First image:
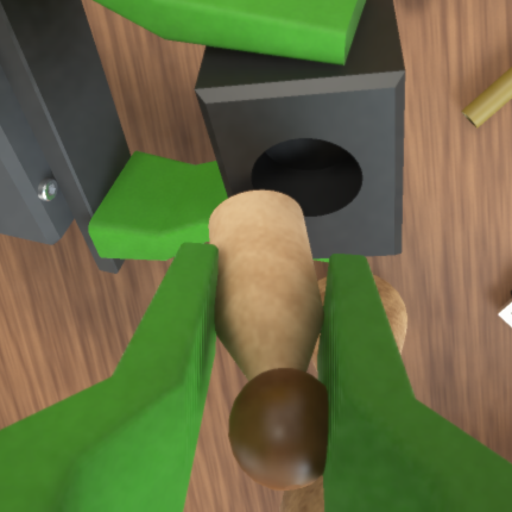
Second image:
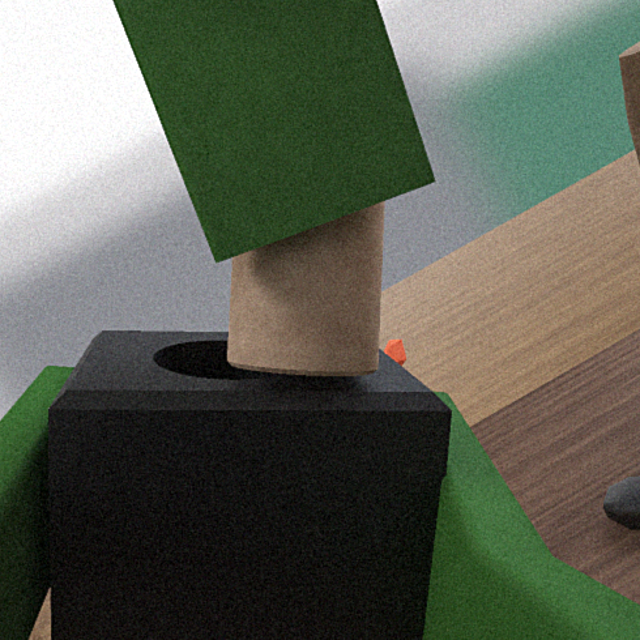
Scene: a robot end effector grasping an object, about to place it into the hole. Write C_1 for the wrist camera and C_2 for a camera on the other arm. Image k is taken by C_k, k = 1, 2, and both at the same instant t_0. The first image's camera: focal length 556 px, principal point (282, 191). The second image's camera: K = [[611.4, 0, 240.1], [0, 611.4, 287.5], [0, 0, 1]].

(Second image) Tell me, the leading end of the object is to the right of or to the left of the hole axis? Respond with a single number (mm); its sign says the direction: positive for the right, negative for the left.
8.8
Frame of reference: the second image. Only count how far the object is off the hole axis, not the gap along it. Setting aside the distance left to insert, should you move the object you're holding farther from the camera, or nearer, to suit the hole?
Farther
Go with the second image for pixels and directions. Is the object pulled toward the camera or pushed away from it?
pulled
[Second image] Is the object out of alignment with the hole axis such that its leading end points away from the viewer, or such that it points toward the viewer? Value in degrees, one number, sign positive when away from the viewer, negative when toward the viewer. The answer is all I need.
-11
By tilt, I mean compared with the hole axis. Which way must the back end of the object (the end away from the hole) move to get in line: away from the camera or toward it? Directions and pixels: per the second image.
Toward it
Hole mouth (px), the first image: (306, 180)
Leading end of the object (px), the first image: (256, 220)
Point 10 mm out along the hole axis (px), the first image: (305, 227)
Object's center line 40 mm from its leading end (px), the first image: (289, 462)
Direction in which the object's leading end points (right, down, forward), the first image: [-0.14, -0.72, 0.68]
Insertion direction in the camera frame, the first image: [0.05, -0.73, 0.69]
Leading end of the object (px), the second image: (301, 367)
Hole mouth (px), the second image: (226, 357)
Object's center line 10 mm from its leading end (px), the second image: (305, 277)
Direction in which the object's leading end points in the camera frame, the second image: [-0.05, 1.00, -0.04]
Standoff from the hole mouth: 1.6 mm
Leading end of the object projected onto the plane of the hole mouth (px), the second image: (300, 381)
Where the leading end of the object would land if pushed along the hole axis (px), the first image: (256, 213)
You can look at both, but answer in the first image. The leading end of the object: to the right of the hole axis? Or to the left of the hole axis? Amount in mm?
Left, 8.1 mm
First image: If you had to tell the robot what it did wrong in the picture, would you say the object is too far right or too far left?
I'd say it's too far left.
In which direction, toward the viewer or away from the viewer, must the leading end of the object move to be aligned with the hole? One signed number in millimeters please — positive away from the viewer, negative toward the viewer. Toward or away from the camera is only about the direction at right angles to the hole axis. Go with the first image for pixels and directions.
-9.3
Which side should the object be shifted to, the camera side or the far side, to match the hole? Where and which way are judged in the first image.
The camera side, 9.3 mm.
